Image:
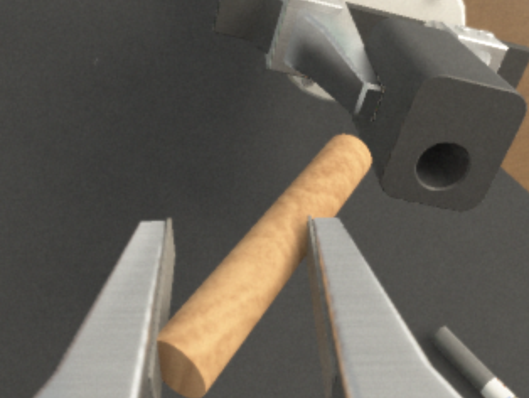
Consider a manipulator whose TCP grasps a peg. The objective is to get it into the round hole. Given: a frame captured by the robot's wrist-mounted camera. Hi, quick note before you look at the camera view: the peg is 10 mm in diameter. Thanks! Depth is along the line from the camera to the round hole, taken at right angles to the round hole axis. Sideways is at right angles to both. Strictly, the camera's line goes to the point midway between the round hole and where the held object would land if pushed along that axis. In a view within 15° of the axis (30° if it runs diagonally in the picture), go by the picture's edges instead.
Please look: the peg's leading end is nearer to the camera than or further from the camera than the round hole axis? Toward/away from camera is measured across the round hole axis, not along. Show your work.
Leading end at (348, 155), round hole at (442, 166)
Gap along the axis ≈ 5.8 mm
Pushed straight in, it lands at (343, 142)
Its miss has a component of 64.4 px nearer to the camera
Scale that way ≈ 3.83 px/mm
Offset = 64.4 / 3.83 = 16.8 mm
Answer: Nearer

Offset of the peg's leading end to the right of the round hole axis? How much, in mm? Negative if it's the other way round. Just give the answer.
-16.8

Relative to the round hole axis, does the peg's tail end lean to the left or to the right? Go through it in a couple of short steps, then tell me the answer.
Leading end at (348, 155)
50 mm back along its center line: (216, 319)
If it were straight, that would be at (417, 340)
The difference has a component of 177.0 px to the left
At about 6.89 px/mm, that's 177.0 / 6.89 = 25.7 mm
Its tail end leans asin(25.7 / 50) = 31° that way, so its leading end points to the right
Answer: Left
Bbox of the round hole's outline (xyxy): [416, 144, 469, 188]
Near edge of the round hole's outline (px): (433, 146)
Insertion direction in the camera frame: [-0.01, -0.41, 0.91]
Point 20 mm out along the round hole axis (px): (476, 219)
